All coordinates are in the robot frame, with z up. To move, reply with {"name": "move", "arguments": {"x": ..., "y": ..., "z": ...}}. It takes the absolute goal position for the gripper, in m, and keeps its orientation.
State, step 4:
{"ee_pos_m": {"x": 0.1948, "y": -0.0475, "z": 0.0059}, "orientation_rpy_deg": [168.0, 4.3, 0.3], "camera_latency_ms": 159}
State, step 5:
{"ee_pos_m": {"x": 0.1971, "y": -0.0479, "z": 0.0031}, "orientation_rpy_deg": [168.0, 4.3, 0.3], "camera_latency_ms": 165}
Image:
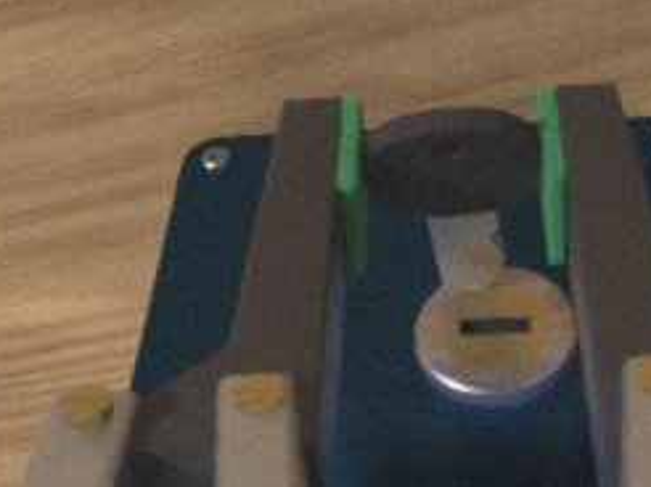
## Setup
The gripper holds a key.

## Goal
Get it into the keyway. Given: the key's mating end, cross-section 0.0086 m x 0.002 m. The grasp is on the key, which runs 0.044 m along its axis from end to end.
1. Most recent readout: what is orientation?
[168.0, 4.3, 0.3]
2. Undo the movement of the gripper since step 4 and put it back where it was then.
{"name": "move", "arguments": {"x": 0.1948, "y": -0.0475, "z": 0.0059}}
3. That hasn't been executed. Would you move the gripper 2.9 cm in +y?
{"name": "move", "arguments": {"x": 0.1971, "y": -0.0189, "z": 0.0031}}
